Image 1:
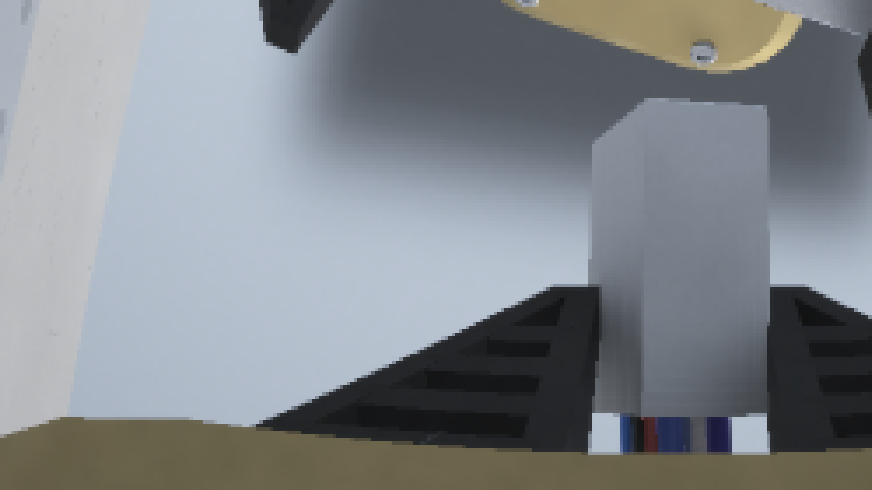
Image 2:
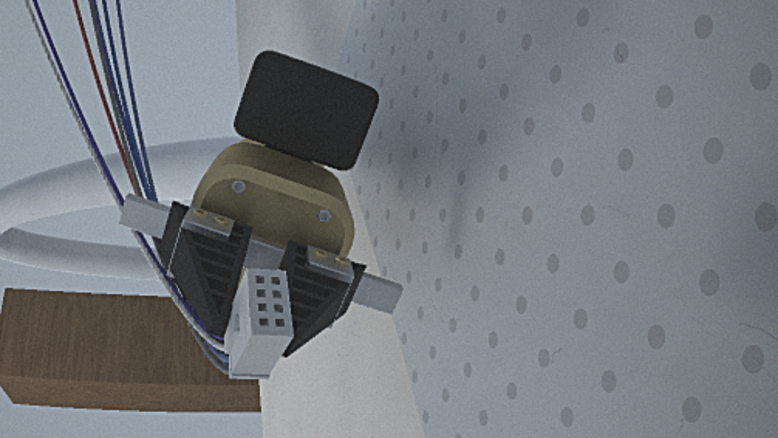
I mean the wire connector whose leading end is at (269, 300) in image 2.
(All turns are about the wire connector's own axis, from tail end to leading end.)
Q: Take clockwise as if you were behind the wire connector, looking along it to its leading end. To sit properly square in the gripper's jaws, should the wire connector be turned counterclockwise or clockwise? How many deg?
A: Counterclockwise, 17°

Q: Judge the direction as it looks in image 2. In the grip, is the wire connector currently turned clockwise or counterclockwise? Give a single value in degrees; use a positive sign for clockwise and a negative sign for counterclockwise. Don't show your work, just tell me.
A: -17
